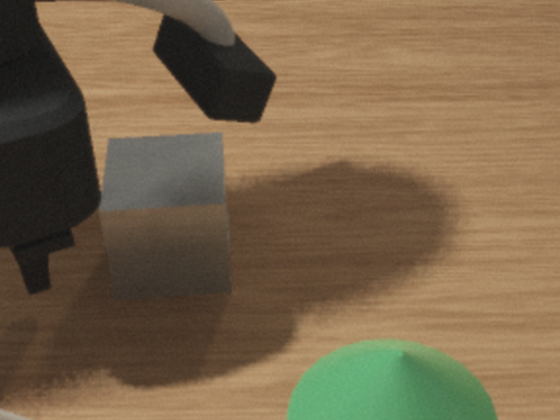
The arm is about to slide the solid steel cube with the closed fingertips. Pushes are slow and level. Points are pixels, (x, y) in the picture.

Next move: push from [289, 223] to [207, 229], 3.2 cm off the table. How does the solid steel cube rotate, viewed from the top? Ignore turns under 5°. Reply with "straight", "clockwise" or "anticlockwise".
clockwise

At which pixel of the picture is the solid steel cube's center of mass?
[169, 214]
